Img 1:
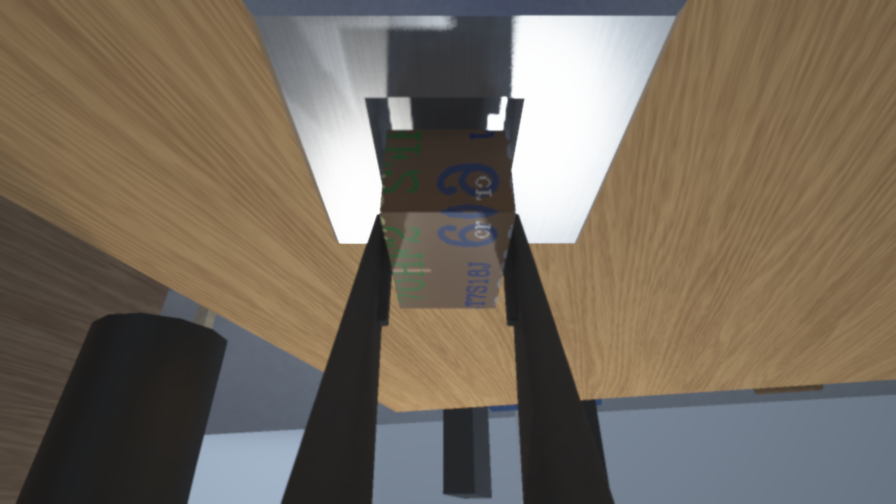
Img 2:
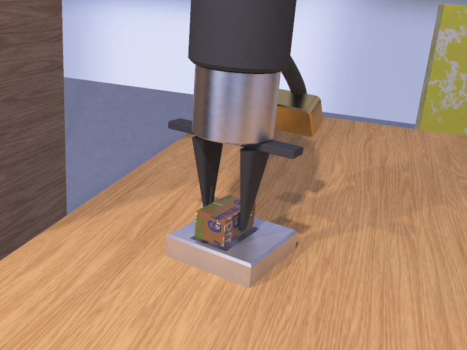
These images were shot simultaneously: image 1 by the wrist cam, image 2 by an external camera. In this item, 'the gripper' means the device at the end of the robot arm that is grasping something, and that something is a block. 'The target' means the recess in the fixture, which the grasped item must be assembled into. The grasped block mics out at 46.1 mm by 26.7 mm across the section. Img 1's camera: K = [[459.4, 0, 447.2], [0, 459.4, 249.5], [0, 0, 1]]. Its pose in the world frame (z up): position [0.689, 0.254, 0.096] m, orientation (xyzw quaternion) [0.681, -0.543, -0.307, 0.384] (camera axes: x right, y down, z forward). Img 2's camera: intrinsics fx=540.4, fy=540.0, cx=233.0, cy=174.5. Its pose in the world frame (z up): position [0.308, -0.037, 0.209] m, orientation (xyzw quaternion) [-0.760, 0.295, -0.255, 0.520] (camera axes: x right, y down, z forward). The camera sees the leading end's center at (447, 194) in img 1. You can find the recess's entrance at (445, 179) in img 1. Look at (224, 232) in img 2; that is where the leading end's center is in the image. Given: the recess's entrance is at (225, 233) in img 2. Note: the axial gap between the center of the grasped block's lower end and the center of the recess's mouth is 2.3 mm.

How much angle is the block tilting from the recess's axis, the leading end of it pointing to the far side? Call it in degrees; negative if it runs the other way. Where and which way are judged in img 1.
0
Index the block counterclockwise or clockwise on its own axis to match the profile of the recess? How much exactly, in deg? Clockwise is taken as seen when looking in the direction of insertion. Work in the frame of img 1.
0°
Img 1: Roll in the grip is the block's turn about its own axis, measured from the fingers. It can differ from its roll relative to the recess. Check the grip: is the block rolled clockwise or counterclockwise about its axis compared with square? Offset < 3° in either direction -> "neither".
neither
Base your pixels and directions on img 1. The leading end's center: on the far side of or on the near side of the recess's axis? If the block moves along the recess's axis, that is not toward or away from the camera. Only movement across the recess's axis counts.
Far side
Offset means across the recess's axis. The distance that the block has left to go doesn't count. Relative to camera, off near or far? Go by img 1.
Far
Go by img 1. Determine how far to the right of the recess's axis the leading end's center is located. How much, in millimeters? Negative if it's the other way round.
0.6
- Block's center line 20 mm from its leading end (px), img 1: (447, 260)
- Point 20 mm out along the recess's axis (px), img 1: (445, 245)
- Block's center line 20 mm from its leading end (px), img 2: (226, 209)
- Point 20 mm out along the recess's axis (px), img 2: (227, 210)
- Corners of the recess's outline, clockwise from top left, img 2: (189, 238), (225, 217), (259, 228), (226, 251)
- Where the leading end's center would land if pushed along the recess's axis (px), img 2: (224, 234)
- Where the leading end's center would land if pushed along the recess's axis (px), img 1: (447, 187)
